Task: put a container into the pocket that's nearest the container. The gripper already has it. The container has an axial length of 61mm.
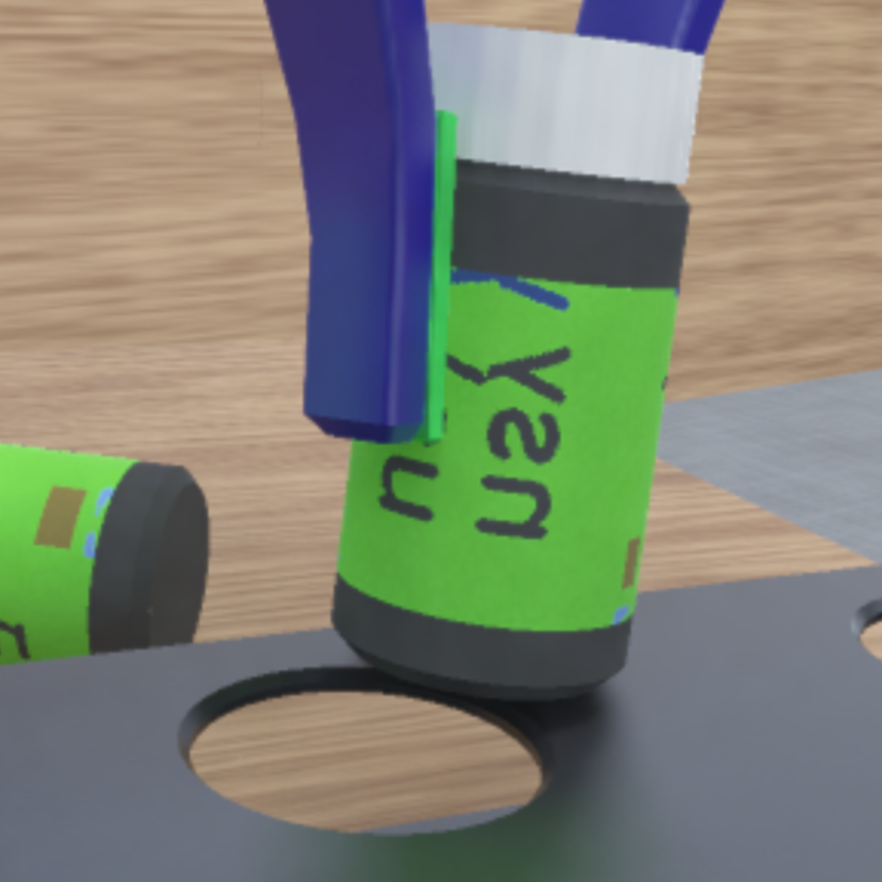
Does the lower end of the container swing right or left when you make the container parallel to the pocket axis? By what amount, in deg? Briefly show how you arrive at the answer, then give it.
Lower end at x=475, y=655
50 mm back along its center line: x=540, y=156
If it were straight, that would be at x=512, y=156
The difference has a component of 29.5 px right
At about 10.51 px/mm, that's 29.5 / 10.51 = 2.8 mm
Its top leans asin(2.8 / 50) = 3° that way, so its lower end points left
Answer: 3 degrees right
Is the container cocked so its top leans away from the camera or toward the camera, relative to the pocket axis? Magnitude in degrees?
5 degrees away
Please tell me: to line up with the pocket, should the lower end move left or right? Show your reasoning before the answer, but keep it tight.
Lower end at x=475, y=655, pocket at x=366, y=741
Gap along the axis ≈ 1.9 mm
Pushed straight in, it lands at x=473, y=672
Its miss has a component of 102.1 px right
Scale that way ≈ 10.51 px/mm
Offset = 102.1 / 10.51 = 9.7 mm
Answer: Left
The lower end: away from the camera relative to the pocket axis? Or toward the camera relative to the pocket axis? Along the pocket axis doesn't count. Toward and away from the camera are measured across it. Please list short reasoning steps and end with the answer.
Lower end at x=475, y=655, pocket at x=366, y=741
Gap along the axis ≈ 1.9 mm
Pushed straight in, it lands at x=473, y=672
Its miss has a component of 77.7 px away from the camera
Scale that way ≈ 4.33 px/mm
Offset = 77.7 / 4.33 = 17.9 mm
Answer: Away
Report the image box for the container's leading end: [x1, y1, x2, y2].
[348, 615, 602, 700]
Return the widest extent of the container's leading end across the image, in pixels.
257
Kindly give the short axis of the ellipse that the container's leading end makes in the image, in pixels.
76
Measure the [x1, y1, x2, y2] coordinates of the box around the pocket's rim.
[190, 671, 541, 827]
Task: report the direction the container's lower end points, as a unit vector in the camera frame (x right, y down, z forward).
[-0.12, 0.99, 0.11]
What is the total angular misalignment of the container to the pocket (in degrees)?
6
